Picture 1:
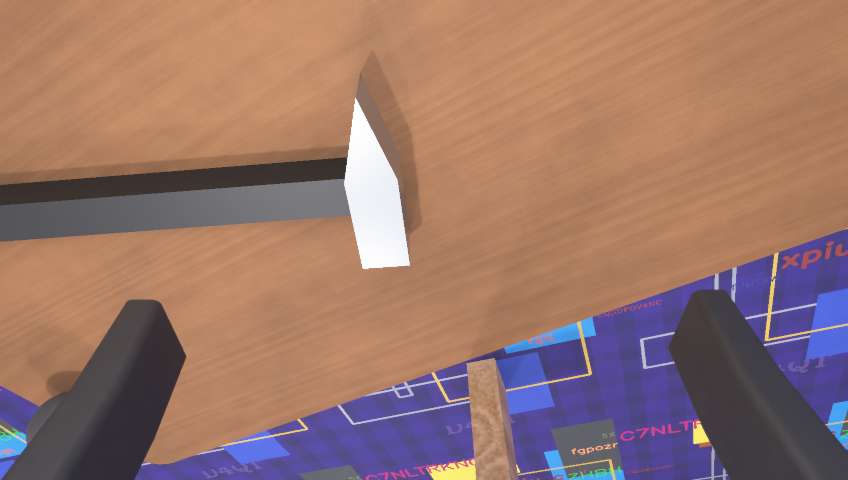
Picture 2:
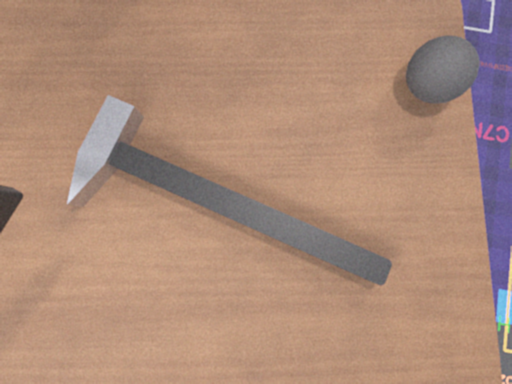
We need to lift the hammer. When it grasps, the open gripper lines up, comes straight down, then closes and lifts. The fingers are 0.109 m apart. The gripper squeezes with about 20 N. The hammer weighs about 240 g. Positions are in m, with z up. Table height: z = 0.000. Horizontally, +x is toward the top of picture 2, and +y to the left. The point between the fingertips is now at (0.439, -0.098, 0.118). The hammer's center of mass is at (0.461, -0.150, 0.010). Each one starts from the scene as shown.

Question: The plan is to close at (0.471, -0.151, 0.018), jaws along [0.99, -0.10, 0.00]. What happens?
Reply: It slips out as the fingers close.

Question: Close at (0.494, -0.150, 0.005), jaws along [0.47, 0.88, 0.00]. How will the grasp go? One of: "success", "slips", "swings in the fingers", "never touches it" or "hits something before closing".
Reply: success

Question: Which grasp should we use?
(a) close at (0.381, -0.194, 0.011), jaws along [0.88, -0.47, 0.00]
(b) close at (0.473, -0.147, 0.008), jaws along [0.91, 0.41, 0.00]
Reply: (b)

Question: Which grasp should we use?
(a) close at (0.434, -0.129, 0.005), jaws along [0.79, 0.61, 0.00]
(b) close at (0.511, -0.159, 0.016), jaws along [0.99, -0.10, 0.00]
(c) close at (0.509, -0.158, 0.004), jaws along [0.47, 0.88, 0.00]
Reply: (a)

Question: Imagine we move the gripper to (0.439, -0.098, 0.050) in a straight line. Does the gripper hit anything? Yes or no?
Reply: No

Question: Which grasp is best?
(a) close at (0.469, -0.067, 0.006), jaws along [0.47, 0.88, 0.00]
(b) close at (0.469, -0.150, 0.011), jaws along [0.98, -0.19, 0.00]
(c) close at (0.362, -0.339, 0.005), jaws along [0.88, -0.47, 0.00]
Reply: (b)
